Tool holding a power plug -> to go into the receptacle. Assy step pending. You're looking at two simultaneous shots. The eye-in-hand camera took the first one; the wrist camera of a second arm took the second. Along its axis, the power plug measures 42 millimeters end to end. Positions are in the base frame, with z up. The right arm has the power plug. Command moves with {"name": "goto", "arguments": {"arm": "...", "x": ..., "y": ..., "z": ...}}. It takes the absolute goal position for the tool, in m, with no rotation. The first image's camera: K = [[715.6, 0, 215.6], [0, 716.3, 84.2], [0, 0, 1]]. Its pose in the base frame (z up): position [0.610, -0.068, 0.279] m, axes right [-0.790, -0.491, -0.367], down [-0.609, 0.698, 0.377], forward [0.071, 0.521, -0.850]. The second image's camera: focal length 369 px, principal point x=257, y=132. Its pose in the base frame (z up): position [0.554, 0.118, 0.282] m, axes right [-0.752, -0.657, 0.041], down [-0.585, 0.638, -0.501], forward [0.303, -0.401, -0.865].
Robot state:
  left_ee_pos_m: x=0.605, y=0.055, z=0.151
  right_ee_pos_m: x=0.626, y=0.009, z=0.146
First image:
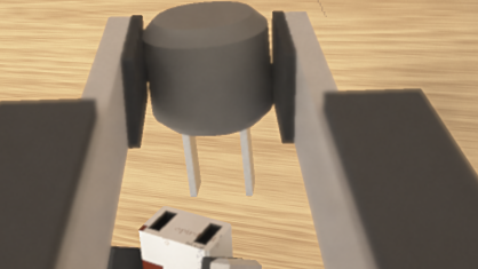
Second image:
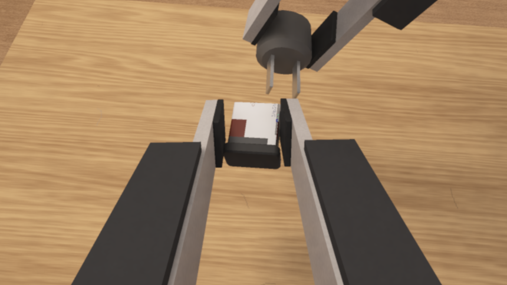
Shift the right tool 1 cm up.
{"name": "goto", "arguments": {"arm": "right", "x": 0.626, "y": 0.009, "z": 0.156}}
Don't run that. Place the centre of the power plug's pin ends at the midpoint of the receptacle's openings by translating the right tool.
{"name": "goto", "arguments": {"arm": "right", "x": 0.628, "y": 0.024, "z": 0.147}}
